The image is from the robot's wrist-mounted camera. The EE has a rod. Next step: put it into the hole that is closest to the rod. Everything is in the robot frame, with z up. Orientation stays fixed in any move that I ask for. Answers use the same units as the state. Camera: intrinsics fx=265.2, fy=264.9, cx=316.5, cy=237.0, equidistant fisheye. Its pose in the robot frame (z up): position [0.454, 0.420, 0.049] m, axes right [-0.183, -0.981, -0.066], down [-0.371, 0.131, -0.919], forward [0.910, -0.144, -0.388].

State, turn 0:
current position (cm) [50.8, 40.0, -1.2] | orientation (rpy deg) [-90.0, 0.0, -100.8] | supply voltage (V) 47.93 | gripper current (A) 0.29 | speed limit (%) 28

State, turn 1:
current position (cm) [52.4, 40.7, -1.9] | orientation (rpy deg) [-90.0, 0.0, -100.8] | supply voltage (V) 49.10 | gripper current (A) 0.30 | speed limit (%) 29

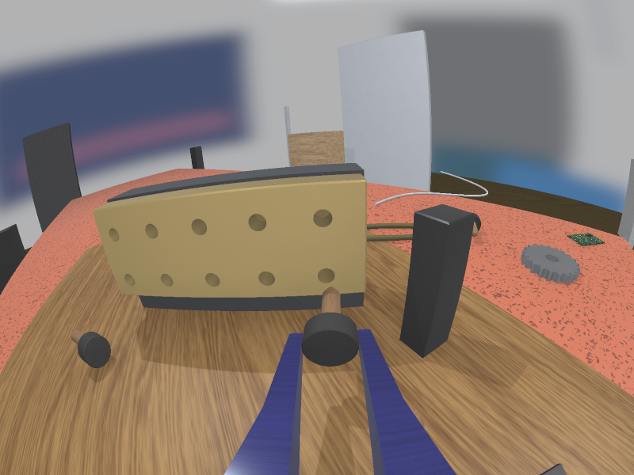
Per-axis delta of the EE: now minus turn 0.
[1.6, 0.7, -0.7]
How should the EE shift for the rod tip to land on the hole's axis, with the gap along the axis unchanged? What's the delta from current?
[0.0, 0.2, 0.2]
